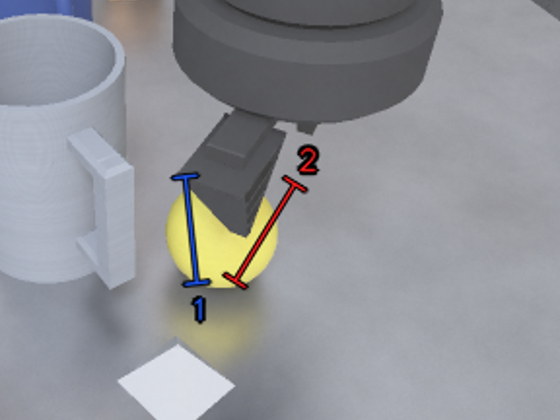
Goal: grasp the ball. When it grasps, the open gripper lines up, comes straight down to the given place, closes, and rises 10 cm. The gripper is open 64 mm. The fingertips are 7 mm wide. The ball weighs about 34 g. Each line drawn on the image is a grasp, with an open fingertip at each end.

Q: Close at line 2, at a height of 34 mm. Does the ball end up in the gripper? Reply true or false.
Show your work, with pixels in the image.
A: Open fingertips: (235, 280) and (294, 184)
Way in: clear.
The fingers overlap it by 7 mm from their tips.
They meet a corner or a slope.
That's too steep for friction to hold.
Answer: false
